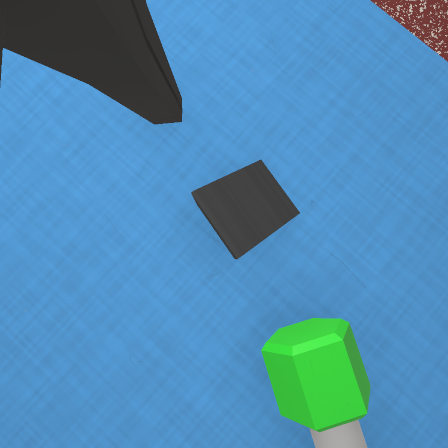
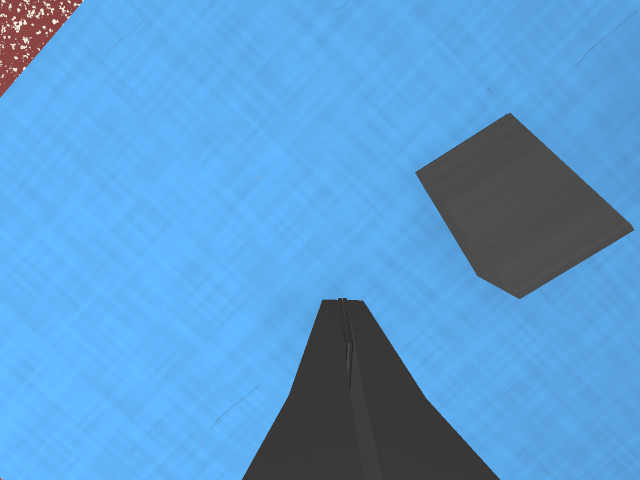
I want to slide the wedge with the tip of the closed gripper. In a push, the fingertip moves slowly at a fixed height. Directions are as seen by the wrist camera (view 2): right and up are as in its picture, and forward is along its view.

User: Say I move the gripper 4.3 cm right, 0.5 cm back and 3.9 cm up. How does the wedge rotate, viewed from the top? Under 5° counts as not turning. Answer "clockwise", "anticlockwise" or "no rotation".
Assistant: clockwise
